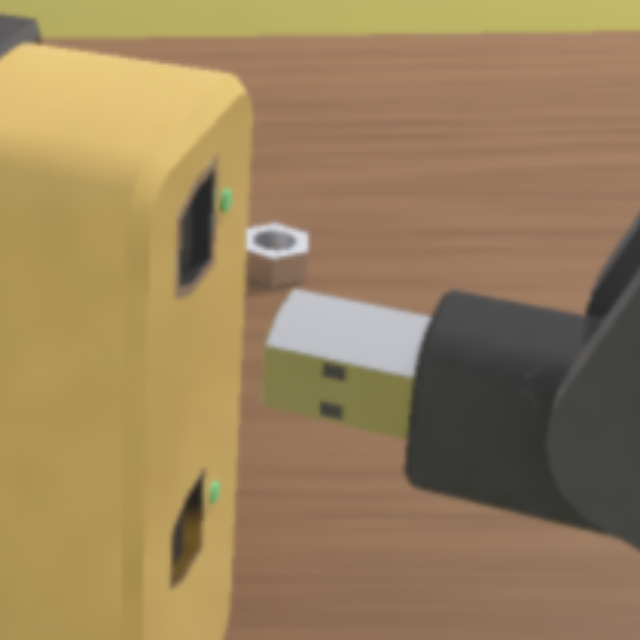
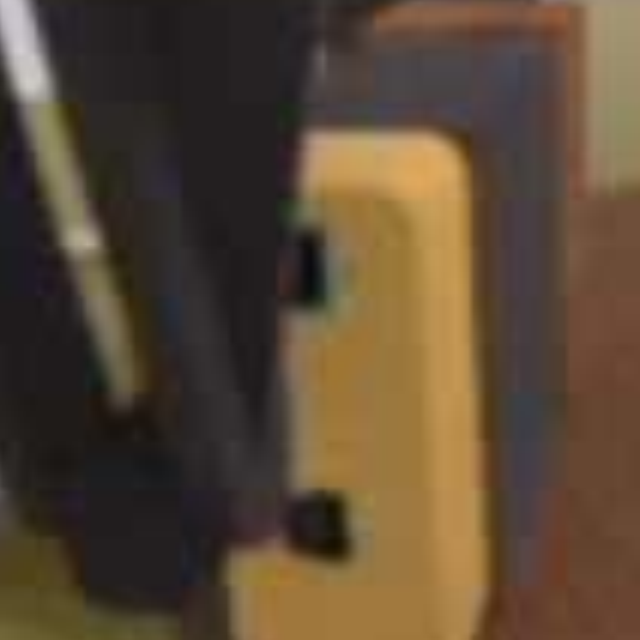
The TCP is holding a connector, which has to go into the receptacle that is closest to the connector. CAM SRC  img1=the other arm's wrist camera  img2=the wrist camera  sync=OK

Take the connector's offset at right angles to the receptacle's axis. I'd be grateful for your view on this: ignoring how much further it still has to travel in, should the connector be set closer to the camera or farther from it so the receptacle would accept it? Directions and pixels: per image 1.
closer
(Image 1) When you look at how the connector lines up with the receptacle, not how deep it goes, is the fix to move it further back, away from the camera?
No
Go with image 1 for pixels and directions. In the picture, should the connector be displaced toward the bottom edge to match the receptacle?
No
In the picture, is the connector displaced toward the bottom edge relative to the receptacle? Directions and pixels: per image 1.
Yes
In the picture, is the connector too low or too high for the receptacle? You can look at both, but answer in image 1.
It's too low in the picture.
